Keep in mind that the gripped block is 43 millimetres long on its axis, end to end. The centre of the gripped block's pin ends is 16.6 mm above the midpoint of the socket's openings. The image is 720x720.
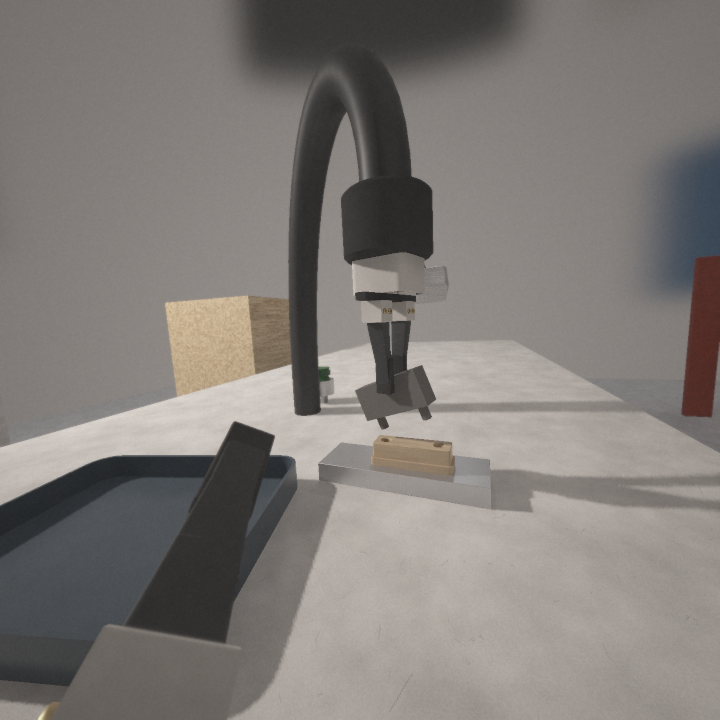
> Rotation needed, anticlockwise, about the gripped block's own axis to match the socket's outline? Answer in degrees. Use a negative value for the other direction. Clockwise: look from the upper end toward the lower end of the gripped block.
+17

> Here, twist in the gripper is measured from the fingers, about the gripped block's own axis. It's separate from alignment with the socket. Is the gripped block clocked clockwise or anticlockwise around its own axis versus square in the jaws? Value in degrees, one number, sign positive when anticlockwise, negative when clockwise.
-4

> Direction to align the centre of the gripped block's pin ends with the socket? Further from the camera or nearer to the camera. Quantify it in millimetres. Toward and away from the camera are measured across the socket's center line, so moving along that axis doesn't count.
Nearer, 0.9 mm

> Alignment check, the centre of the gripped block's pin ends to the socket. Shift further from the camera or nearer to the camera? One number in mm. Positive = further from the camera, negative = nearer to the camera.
-0.9

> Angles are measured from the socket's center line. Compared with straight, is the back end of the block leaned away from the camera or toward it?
Away from the camera

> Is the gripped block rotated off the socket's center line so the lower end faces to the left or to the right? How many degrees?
Right, 21°

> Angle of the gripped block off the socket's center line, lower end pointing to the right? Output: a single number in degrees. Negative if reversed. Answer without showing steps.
+21

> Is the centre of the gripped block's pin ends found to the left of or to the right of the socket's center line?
Left

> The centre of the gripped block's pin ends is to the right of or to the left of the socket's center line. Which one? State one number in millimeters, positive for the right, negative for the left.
-5.3
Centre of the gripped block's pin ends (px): (405, 423)
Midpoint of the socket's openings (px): (411, 442)
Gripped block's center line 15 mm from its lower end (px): (398, 407)
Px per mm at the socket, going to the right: 1.2
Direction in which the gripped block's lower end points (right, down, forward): [0.38, 0.93, -0.03]
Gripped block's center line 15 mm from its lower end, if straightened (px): (404, 407)
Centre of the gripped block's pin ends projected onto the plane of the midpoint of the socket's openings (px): (405, 441)
